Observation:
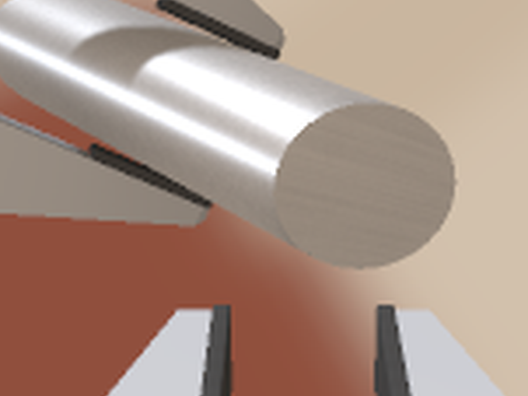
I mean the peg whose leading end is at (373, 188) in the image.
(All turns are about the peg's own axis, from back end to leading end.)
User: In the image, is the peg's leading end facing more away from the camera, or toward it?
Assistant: toward

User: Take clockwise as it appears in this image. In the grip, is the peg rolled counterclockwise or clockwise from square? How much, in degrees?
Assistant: counterclockwise, 5.4°

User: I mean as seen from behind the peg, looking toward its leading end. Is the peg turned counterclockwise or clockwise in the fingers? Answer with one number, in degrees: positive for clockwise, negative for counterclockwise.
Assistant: 5.4
